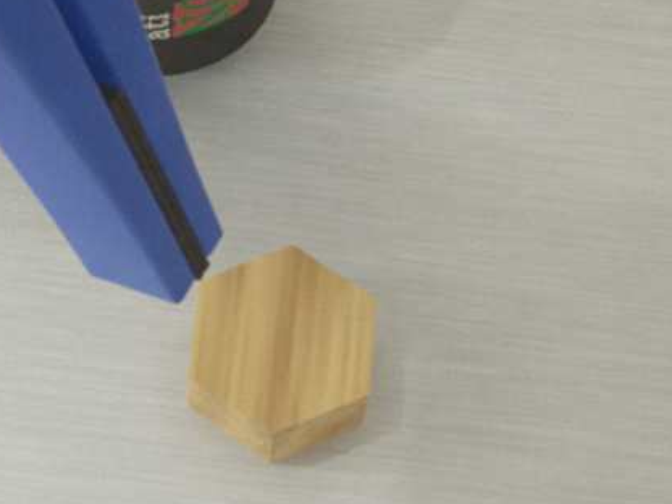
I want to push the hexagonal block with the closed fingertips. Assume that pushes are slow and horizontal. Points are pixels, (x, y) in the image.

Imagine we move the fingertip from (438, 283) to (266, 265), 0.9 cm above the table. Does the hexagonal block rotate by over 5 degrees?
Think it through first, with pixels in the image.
In the image, it goes mostly left.
The center of mass is at (281, 353).
The push's line passes above the center of mass.
Pushing left, above the center of mass, turns it counterclockwise.
Answer: Yes
